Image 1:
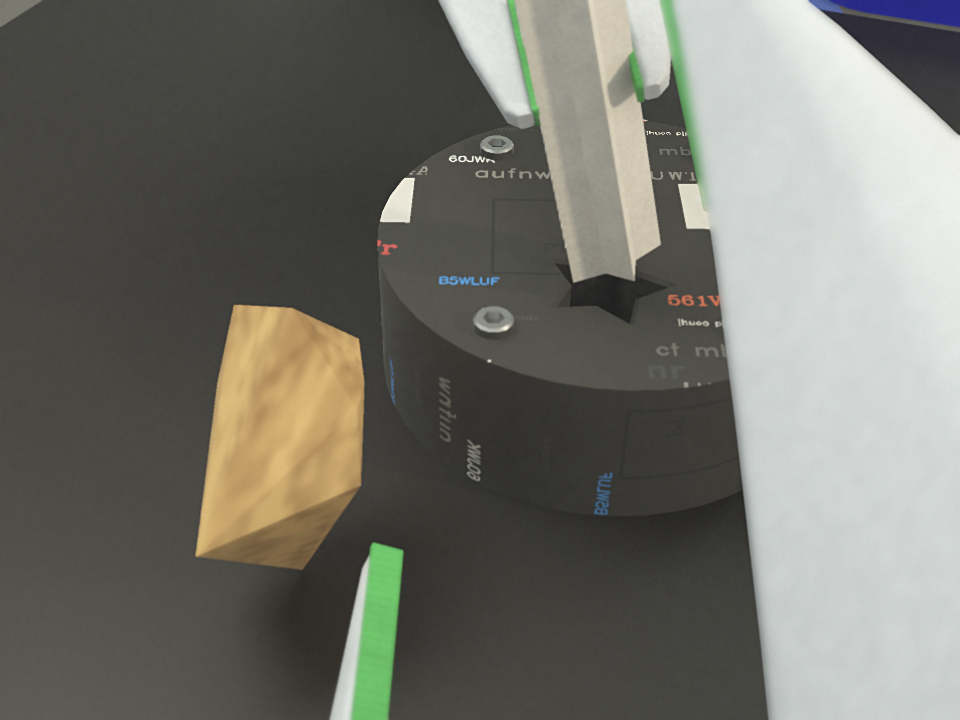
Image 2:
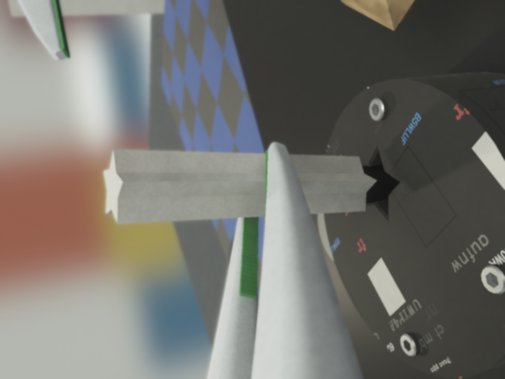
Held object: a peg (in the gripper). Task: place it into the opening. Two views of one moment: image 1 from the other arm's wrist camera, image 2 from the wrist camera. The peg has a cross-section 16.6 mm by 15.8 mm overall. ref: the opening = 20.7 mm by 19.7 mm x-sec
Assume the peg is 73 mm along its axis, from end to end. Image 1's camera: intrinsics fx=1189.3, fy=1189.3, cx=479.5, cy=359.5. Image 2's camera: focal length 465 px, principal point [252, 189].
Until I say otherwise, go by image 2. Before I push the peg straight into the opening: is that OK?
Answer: No. Swing the peg's tail end 7° down in the image and 11° away from the camera, pivoting on its leading end. Twist it 6° clockwise, as seen from its tail end. Move the peg 1 mm down in the image. Then guide it straight in.
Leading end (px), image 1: [610, 255]
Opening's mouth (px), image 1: [606, 283]
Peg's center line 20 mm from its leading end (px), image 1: [592, 155]
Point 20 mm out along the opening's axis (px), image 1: [616, 184]
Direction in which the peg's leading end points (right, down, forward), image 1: [0.21, 0.74, 0.64]
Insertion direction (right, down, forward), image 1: [-0.01, 0.76, 0.65]
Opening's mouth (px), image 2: [375, 184]
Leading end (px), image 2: [355, 185]
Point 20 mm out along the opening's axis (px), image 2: [318, 194]
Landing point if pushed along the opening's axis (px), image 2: [373, 181]
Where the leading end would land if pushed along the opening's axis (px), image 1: [606, 286]

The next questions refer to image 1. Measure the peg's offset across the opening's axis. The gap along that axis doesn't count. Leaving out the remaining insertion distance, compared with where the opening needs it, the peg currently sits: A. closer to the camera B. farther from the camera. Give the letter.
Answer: A

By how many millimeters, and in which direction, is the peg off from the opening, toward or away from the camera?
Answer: 1 mm toward the camera
